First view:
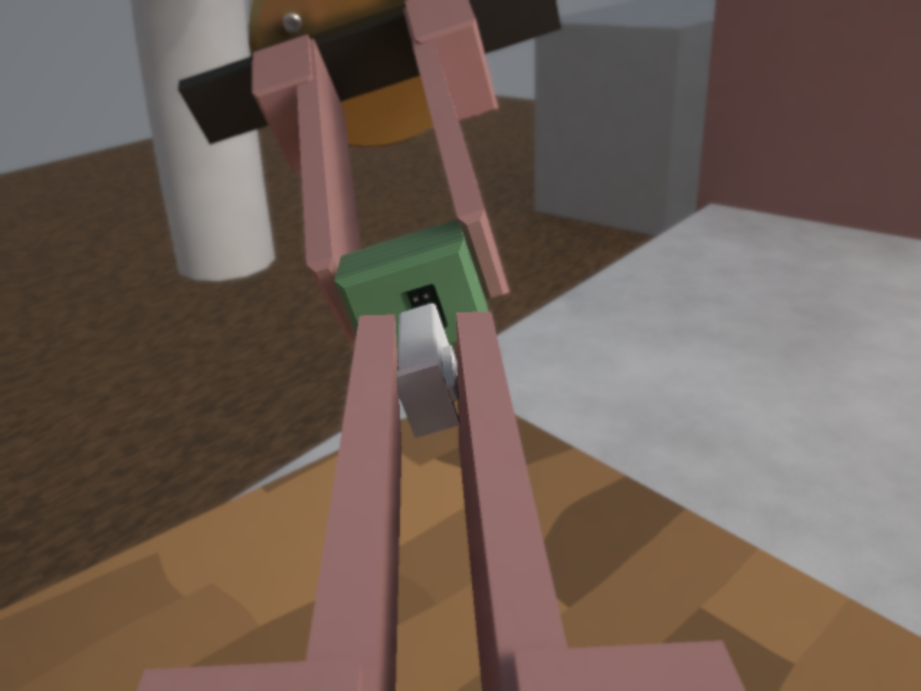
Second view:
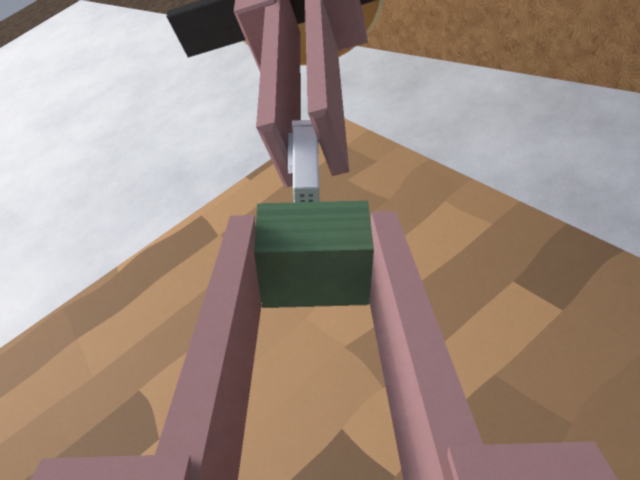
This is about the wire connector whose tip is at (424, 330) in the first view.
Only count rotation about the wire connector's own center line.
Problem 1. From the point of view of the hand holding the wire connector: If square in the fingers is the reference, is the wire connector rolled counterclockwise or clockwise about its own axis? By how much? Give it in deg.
Counterclockwise, 16 degrees
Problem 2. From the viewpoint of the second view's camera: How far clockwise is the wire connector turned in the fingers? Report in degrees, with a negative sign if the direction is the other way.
16
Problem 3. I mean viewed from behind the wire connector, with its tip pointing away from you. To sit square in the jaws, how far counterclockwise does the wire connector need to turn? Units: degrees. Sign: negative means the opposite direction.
-16
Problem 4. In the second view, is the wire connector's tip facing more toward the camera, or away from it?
Toward
